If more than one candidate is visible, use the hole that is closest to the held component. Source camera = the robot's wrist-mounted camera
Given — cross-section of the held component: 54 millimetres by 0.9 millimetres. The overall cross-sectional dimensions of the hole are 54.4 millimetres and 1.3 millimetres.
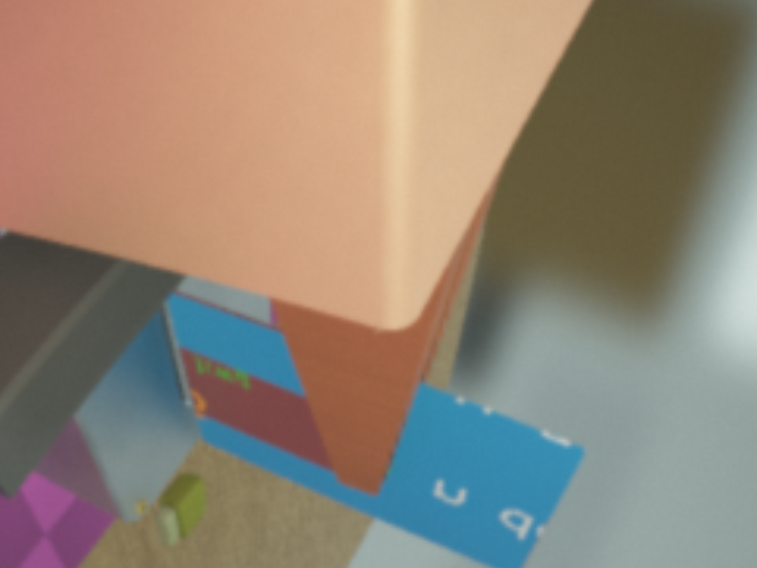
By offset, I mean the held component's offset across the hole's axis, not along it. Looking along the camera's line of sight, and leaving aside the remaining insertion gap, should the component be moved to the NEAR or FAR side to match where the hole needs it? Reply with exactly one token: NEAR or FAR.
NEAR
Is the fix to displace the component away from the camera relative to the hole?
No
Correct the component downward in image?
No
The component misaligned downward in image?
Yes
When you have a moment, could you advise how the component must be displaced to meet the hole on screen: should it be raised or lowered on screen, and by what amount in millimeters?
Raised, 9 mm
